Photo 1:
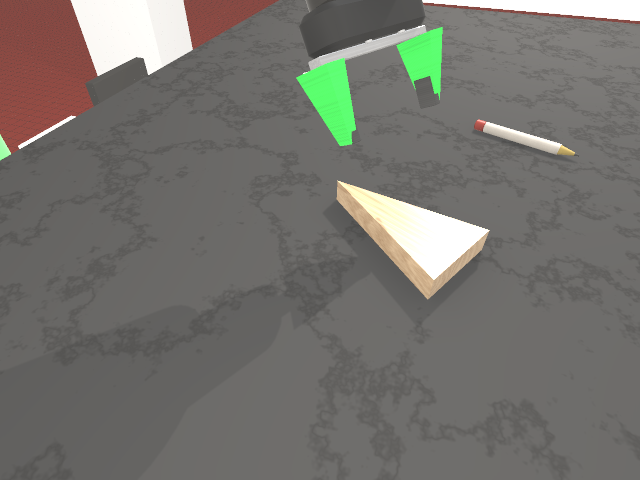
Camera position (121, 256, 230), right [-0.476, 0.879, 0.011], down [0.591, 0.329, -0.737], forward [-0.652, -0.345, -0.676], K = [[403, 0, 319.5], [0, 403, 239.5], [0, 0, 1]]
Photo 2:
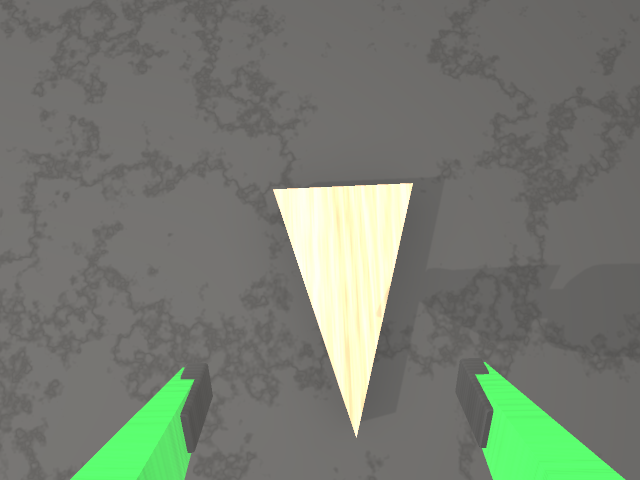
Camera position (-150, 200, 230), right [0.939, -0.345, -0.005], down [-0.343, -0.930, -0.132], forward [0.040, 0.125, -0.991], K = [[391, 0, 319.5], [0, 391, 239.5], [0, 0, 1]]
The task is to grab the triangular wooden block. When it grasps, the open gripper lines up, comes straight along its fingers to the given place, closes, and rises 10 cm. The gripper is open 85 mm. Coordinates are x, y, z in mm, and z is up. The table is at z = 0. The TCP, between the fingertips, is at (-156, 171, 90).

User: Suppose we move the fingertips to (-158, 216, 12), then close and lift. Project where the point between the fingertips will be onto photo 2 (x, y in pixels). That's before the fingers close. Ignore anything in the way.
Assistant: (298, 270)

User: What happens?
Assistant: A finger hits the triangular wooden block on the way in.
